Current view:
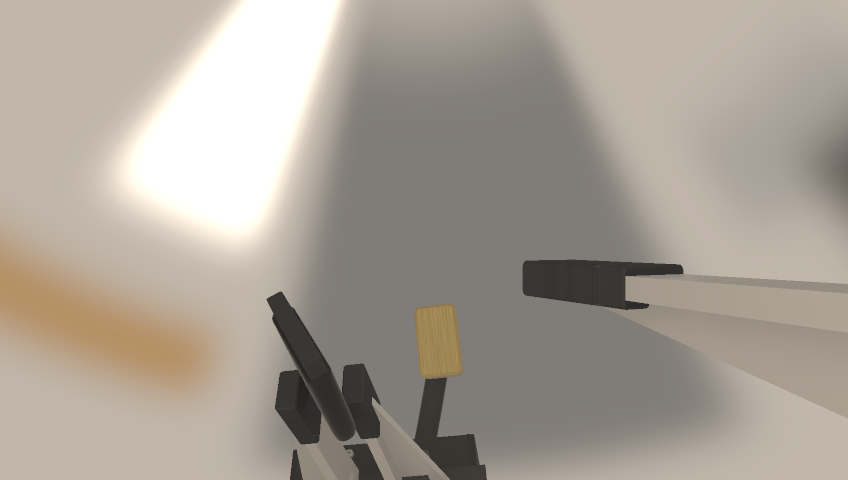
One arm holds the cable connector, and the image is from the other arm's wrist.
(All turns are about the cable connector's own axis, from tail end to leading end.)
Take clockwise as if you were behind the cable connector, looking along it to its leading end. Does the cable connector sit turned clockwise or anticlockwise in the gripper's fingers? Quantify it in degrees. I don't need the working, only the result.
clockwise, 31°

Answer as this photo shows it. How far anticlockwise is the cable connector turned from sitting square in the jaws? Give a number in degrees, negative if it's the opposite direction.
31

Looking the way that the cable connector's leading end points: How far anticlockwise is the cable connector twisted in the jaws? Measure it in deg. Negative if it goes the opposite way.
-31

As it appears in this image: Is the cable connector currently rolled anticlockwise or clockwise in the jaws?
anticlockwise
